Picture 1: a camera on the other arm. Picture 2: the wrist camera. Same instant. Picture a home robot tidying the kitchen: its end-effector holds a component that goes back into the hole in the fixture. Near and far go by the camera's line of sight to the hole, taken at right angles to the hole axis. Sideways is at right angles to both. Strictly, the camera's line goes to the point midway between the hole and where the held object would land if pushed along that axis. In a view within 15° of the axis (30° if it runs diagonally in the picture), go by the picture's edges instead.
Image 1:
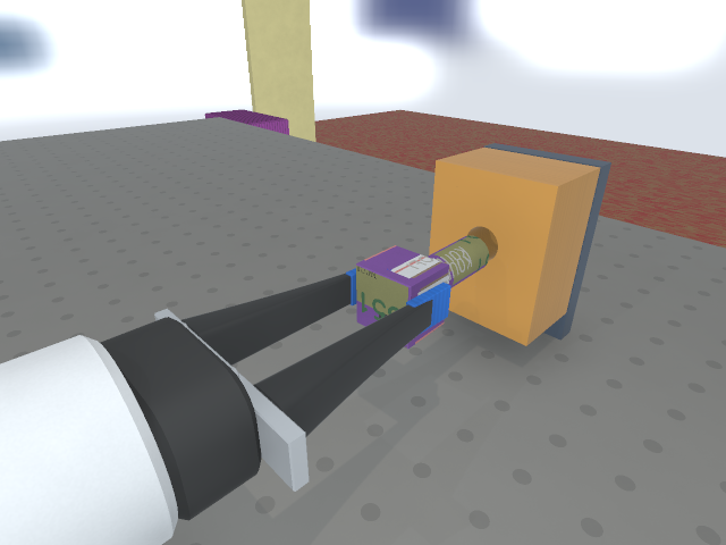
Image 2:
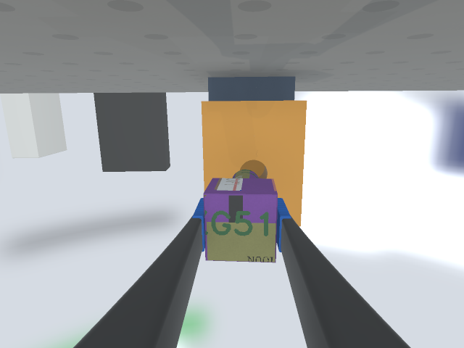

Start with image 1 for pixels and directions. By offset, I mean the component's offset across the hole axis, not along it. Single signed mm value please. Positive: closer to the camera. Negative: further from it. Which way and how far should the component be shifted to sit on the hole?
-6.4
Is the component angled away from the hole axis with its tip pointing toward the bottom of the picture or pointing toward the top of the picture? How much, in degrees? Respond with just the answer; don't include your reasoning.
Up, 2°
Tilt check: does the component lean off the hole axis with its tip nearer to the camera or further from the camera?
Further
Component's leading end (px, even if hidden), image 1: (474, 251)
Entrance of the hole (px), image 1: (481, 243)
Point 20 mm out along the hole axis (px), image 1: (462, 253)
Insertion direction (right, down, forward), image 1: [0.72, -0.32, 0.61]
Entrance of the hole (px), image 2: (253, 173)
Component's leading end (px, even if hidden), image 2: (245, 182)
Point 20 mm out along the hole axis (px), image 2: (254, 180)
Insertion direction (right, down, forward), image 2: [0.03, -0.22, 0.97]
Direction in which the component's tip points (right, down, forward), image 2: [0.07, -0.22, 0.97]
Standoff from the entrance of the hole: 17.5 mm
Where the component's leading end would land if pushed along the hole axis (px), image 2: (245, 176)
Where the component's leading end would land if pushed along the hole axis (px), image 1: (491, 243)
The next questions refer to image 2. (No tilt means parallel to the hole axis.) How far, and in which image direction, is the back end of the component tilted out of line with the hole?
3° to the left
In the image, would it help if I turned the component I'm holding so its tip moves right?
No
